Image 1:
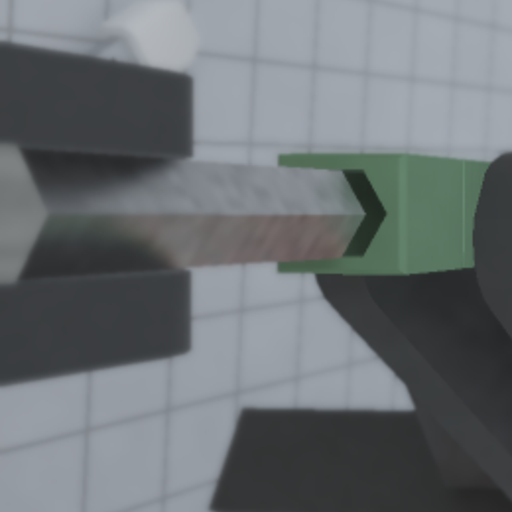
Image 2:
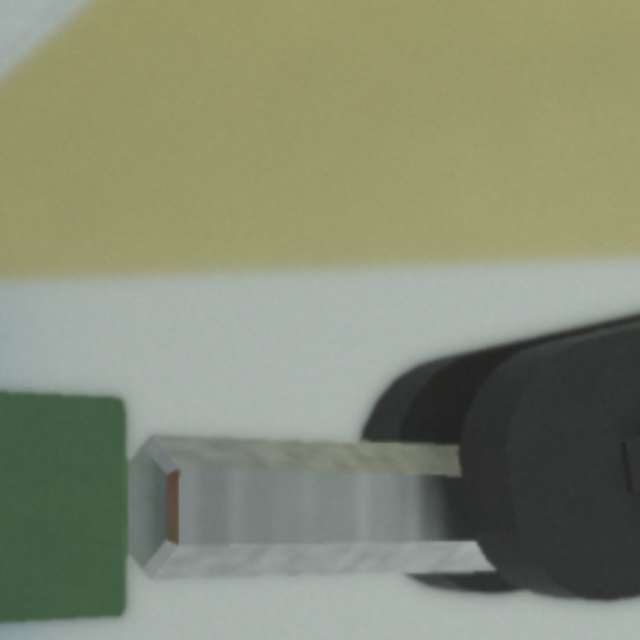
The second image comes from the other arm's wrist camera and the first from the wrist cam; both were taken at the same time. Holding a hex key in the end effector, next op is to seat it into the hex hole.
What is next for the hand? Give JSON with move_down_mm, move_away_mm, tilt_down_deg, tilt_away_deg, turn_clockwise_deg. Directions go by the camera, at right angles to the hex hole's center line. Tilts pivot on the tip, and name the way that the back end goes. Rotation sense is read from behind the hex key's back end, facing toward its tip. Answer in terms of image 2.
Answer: {"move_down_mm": 0.0, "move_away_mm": 0.1, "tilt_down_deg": 0, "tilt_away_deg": 0, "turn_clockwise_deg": 0}
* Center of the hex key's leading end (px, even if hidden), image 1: (320, 214)
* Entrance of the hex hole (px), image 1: (338, 213)
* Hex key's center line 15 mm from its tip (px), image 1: (179, 214)
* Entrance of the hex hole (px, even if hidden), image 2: (90, 507)
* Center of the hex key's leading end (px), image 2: (141, 507)
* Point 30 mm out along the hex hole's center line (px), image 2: (583, 505)
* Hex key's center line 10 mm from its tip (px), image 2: (326, 508)
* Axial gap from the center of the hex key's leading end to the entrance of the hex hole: 2.4 mm
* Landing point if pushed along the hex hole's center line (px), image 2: (90, 507)
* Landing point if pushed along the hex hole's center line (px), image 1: (338, 214)
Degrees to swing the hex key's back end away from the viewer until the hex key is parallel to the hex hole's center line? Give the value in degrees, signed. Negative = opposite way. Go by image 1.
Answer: 0
